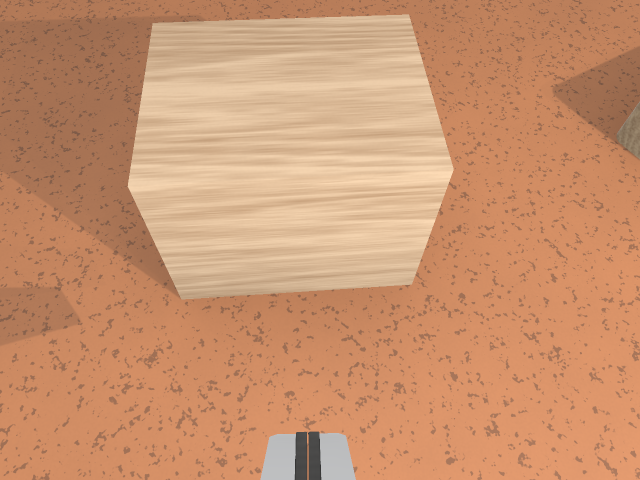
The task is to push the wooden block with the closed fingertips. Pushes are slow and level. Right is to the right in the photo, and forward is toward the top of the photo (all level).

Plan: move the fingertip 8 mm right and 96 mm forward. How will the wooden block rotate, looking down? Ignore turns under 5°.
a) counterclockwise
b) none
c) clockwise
a
